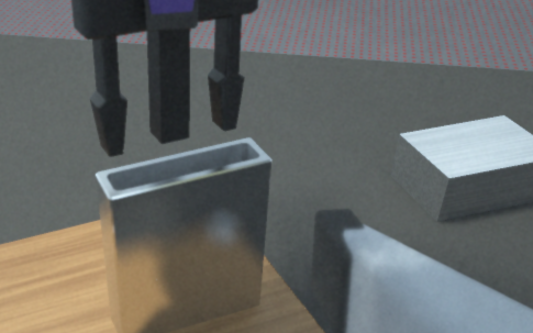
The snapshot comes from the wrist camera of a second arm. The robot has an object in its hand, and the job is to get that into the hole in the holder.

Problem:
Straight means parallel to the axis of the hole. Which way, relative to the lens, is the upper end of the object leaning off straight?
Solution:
Away from the lens
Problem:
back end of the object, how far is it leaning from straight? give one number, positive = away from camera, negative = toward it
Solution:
+3°
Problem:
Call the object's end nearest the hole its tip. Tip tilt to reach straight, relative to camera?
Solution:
3° away from the camera.
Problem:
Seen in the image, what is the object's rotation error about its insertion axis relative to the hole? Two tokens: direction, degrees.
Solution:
anticlockwise 3
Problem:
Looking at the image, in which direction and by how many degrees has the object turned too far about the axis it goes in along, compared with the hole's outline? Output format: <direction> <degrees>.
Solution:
counterclockwise 3
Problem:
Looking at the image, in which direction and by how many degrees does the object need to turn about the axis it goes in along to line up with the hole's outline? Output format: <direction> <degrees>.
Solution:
clockwise 3
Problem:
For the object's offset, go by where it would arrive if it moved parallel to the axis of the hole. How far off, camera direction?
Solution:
2.0 mm too far from the camera.
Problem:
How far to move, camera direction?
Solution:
2.0 mm toward the camera.
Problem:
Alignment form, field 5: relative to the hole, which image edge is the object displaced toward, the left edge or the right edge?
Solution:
Left edge
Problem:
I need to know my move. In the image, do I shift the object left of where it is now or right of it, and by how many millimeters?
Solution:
Right of it, 3.5 mm
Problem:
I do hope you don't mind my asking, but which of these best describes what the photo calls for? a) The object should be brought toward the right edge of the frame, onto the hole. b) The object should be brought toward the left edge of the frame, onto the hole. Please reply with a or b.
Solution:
a
